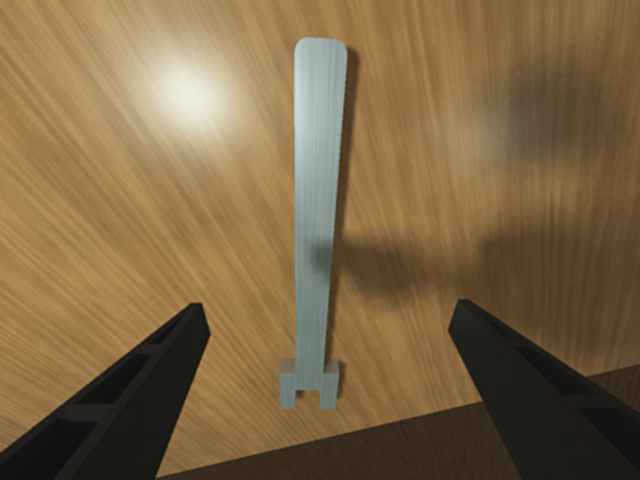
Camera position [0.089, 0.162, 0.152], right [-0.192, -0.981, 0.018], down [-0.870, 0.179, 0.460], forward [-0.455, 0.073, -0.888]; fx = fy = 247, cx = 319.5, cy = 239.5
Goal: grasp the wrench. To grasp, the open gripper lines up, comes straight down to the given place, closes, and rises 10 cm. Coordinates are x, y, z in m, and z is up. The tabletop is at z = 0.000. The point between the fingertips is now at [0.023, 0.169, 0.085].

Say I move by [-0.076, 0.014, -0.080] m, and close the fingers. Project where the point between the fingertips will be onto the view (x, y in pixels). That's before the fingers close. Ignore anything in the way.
[323, 315]

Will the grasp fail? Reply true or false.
false

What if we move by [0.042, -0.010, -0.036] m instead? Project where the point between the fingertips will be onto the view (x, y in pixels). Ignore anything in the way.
[332, 173]
